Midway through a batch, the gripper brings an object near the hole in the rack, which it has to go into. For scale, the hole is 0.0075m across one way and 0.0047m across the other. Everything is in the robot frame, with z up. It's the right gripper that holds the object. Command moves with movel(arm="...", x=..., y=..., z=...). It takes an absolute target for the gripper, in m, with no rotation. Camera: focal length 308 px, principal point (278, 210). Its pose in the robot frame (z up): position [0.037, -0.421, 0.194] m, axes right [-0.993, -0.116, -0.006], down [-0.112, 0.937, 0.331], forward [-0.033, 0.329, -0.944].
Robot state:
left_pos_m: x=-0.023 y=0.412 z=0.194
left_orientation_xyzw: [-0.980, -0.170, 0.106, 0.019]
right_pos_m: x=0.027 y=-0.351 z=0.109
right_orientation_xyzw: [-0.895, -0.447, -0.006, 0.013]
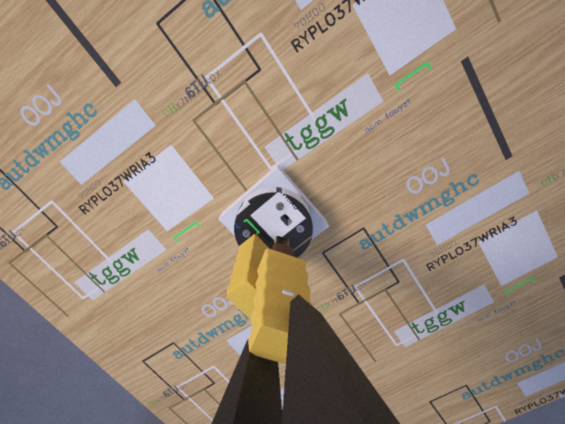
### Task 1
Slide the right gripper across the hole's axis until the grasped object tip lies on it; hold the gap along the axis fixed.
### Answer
movel(arm="right", x=0.024, y=-0.354, z=0.109)

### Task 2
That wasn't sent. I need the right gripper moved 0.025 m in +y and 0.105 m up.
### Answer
movel(arm="right", x=0.027, y=-0.326, z=0.214)

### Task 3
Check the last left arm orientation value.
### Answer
[-0.980, -0.170, 0.106, 0.019]
